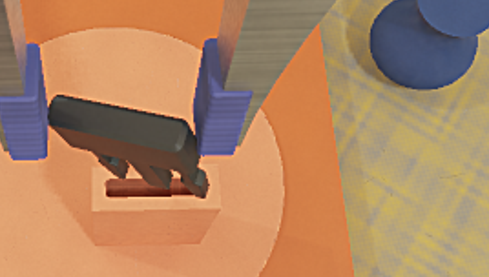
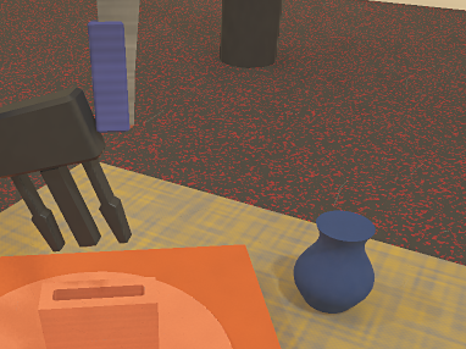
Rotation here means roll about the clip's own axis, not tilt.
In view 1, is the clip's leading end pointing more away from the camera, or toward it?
away
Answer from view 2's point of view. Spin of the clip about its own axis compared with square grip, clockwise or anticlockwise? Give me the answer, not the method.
clockwise
